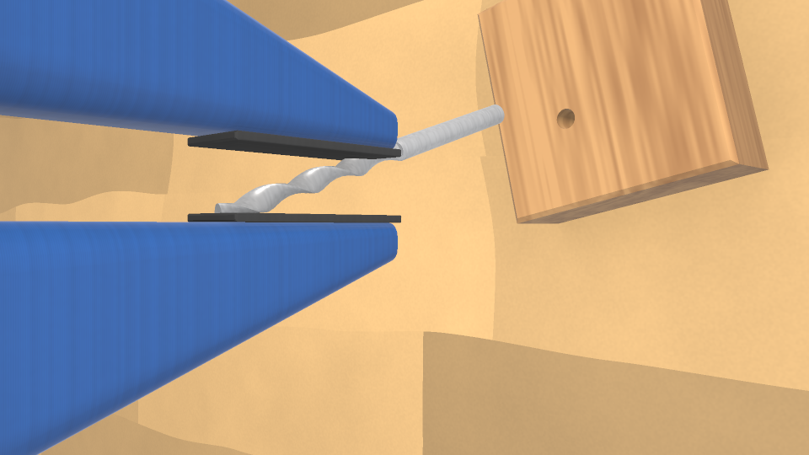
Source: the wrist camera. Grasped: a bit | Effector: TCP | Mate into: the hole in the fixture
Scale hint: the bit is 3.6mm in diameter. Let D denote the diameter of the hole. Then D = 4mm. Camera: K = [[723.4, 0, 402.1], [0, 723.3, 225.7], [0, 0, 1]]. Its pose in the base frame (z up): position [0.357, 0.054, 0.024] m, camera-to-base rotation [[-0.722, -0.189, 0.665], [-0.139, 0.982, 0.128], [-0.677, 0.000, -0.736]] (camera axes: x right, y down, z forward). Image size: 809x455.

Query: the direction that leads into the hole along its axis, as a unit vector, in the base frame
[0.00, 0.00, -1.00]
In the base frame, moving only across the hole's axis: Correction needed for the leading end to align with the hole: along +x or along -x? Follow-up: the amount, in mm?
-x, 5 mm
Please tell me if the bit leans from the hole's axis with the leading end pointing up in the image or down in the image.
Up
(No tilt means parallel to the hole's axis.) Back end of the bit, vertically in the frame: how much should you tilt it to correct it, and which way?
18°, up
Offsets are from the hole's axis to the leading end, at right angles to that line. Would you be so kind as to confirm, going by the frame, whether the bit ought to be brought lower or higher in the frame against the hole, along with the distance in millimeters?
Higher, 2 mm
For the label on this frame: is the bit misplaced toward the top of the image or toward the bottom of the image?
Bottom
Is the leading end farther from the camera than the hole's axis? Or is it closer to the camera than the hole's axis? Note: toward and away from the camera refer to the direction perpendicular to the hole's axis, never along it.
Farther
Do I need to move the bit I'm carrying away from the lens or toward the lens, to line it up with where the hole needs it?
I need to move it toward the lens.
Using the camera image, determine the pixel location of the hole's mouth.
(565, 118)
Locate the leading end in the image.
(497, 113)
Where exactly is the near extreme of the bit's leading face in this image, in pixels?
(505, 115)
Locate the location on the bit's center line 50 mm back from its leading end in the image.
(288, 190)
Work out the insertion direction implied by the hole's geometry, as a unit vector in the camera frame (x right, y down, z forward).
[0.68, 0.00, 0.74]
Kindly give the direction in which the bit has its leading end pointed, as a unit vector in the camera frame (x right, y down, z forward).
[0.67, -0.32, 0.67]
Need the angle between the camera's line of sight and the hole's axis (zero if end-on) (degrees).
31°
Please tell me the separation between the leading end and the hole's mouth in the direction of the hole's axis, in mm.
15 mm
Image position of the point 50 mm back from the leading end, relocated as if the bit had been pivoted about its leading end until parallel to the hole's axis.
(281, 71)
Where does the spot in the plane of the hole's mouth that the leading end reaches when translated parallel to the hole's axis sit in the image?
(541, 122)
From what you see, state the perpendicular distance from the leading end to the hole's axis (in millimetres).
6 mm
